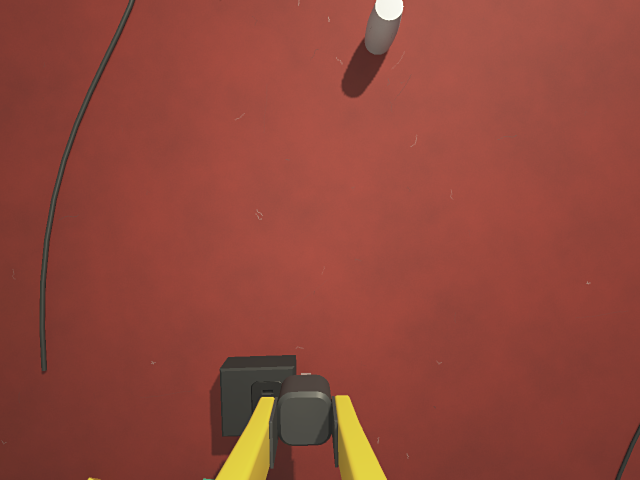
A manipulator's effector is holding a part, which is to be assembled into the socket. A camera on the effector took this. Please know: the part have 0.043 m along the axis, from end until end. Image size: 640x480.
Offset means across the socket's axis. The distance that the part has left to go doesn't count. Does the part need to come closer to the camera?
No.
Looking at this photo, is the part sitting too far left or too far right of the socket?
It's sitting too far right.
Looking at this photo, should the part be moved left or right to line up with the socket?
It should be moved left.
